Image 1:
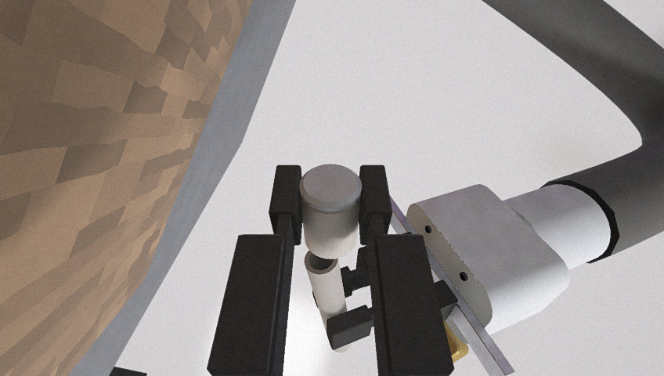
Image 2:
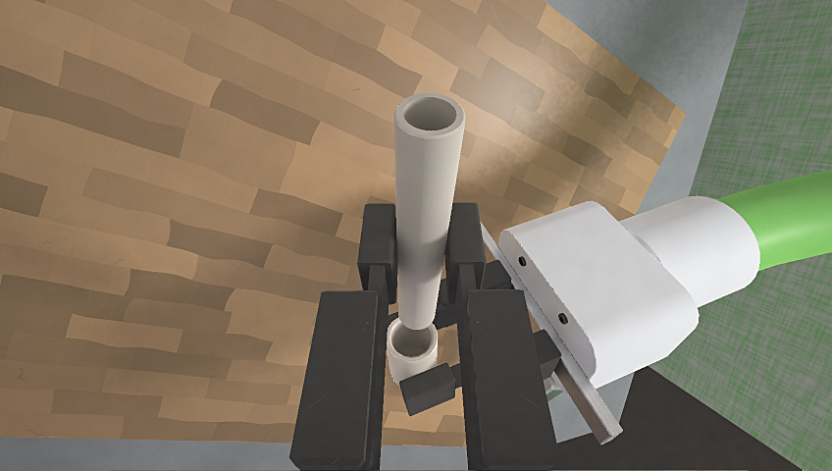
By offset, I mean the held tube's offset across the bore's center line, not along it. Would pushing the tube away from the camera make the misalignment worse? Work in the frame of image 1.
No
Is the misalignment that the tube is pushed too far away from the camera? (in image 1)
No
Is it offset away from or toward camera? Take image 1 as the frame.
Toward
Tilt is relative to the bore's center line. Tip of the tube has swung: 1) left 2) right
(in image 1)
1
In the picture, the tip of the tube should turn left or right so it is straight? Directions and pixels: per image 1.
right
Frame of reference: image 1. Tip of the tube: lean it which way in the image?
Right
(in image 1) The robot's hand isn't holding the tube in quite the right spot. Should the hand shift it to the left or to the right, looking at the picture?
It should shift it to the right.
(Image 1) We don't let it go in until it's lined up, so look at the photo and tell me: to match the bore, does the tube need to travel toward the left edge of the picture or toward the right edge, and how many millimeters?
Toward the right edge, 4.4 mm
